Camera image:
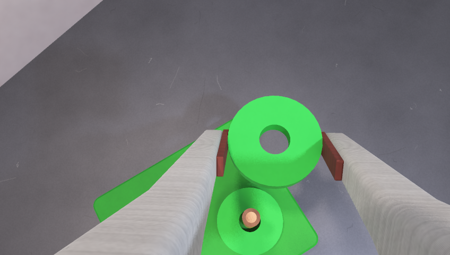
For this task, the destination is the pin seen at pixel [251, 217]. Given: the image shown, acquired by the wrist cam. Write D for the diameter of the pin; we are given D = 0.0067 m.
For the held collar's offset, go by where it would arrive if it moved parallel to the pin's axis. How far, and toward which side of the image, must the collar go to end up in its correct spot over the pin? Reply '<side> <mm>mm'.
left 8.1mm
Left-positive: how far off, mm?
-8.1 mm
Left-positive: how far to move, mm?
8.1 mm
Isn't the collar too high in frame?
Yes
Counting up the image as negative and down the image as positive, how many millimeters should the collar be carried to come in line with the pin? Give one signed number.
+24.7 mm
